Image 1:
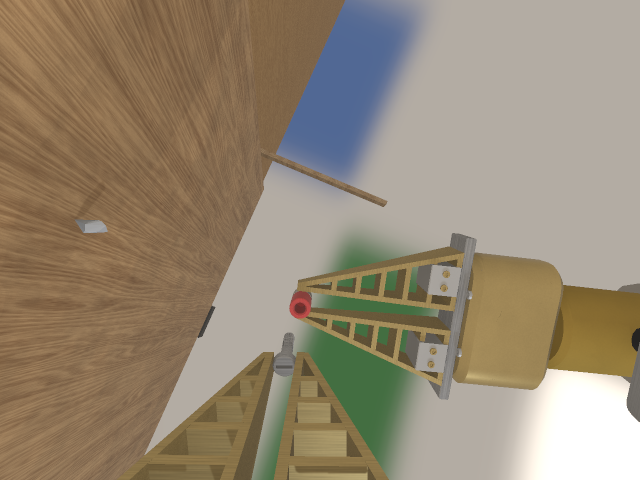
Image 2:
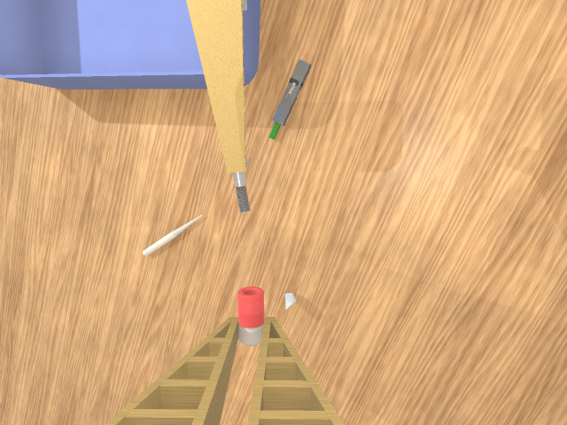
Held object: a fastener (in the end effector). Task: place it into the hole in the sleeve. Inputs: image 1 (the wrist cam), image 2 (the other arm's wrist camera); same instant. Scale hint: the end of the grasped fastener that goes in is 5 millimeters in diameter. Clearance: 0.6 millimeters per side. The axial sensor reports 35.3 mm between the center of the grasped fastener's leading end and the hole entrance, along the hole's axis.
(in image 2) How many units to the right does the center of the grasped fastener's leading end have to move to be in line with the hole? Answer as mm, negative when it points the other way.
+1

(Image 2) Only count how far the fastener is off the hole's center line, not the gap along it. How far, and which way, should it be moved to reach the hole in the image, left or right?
1 mm right

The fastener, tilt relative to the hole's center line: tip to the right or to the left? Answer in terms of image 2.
right

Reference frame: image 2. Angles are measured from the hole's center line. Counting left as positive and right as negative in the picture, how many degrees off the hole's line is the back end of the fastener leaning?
8.0°

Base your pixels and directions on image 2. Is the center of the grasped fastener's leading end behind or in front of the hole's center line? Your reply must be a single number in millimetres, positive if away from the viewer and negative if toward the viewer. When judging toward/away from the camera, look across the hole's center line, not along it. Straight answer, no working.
+2

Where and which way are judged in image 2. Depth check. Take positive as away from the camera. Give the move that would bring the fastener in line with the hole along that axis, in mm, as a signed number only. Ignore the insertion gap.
-2
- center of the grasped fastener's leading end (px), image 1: [289, 336]
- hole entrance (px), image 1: [299, 308]
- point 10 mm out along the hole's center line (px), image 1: [298, 314]
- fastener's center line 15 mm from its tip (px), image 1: [286, 355]
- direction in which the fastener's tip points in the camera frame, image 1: [0.01, -0.28, 0.96]
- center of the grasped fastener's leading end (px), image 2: [245, 211]
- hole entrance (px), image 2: [250, 291]
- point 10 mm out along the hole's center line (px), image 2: [250, 269]
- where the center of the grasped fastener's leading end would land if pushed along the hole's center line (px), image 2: [247, 289]
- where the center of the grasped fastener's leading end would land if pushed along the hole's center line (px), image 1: [295, 311]

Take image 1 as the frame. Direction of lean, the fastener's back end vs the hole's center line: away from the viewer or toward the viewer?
away

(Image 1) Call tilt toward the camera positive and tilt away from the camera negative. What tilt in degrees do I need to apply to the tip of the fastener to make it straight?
-7.7°
